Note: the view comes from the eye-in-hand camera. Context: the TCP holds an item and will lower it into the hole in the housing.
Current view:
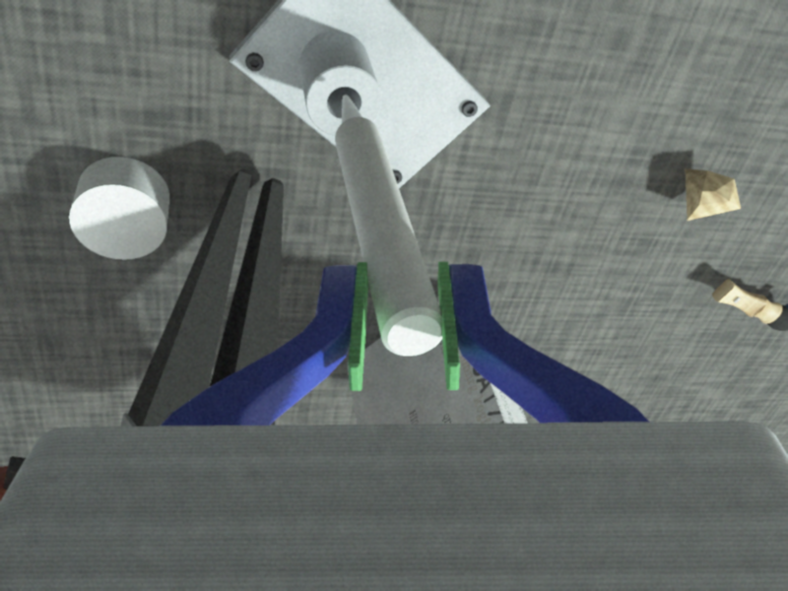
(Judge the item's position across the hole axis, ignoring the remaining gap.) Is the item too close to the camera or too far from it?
Too close

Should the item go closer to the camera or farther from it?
Farther

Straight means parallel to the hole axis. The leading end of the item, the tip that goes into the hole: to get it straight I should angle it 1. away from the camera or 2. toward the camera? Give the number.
2
